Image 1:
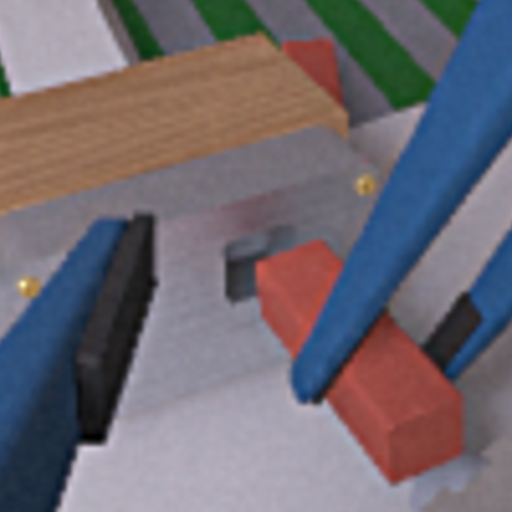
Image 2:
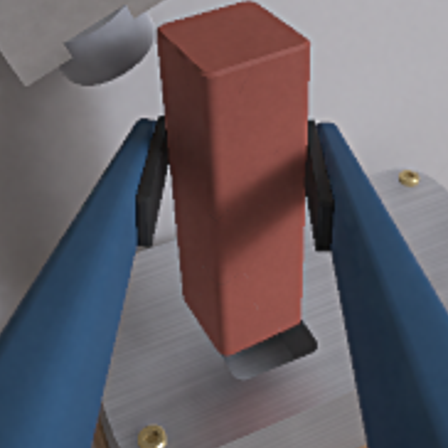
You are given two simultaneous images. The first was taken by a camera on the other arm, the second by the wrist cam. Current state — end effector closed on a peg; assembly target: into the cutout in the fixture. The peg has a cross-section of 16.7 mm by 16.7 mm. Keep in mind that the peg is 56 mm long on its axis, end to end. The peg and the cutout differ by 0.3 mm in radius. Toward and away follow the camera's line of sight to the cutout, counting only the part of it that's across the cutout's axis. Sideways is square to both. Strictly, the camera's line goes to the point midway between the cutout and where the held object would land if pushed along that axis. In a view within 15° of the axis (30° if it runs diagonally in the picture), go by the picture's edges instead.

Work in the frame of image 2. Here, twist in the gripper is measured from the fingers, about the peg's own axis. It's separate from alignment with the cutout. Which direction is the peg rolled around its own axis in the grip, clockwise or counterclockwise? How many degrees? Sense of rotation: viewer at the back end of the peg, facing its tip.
Counterclockwise, 30°
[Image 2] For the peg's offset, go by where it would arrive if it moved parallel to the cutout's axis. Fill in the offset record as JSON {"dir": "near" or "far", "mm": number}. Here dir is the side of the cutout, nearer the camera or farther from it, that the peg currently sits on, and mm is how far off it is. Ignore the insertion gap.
{"dir": "near", "mm": 2}
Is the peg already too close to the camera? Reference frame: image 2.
Yes
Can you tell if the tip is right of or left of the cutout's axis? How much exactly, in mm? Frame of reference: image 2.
Left, 3 mm
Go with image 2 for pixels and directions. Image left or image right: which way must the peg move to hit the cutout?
Image right
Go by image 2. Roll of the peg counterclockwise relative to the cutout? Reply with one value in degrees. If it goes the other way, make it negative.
4
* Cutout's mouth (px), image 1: (260, 263)
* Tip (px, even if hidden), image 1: (292, 278)
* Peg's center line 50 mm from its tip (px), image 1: (411, 422)
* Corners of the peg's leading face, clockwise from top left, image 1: (255, 263), (321, 238), (326, 293), (263, 319)
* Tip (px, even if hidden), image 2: (241, 308)
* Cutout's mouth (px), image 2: (259, 331)
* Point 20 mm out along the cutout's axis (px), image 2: (257, 254)
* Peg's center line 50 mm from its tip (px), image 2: (232, 69)
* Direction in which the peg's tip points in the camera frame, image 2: [0.06, 0.82, 0.57]
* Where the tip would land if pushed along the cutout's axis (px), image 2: (242, 338)
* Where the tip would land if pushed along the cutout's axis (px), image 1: (275, 258)
